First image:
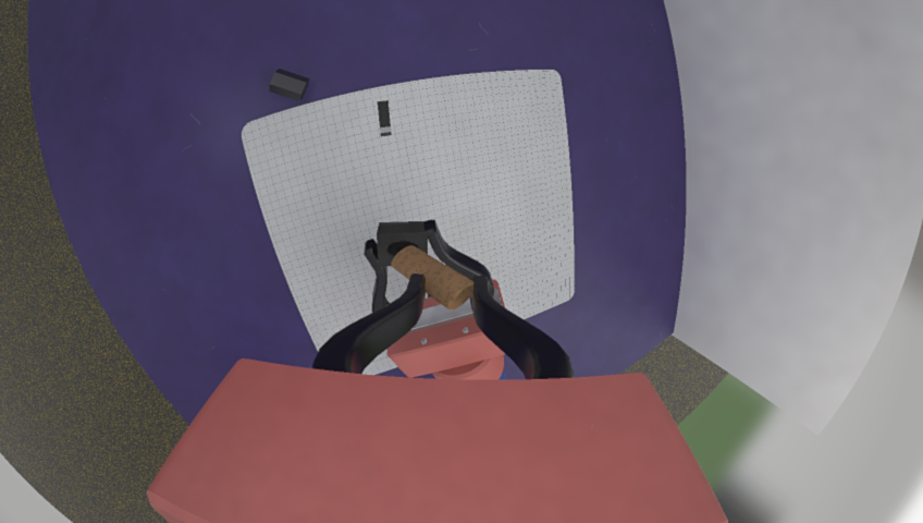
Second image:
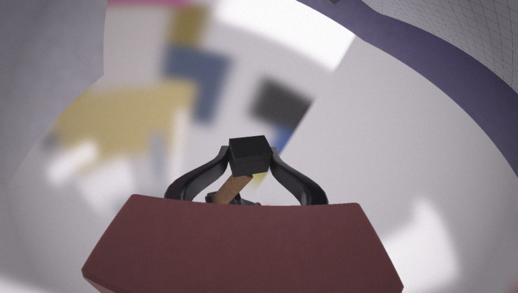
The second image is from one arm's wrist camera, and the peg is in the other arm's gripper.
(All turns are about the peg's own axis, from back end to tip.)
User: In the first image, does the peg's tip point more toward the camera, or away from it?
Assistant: away
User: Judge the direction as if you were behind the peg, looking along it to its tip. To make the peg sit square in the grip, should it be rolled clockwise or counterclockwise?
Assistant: clockwise
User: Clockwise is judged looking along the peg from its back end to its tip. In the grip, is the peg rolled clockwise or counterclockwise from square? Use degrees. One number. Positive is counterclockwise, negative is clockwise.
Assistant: 26.8
